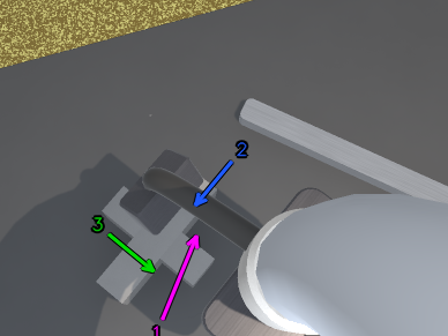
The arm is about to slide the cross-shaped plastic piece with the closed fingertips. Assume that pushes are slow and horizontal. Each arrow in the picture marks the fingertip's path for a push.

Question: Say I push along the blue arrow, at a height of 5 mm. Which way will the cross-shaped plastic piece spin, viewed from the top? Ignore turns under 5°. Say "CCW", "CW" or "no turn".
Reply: no turn
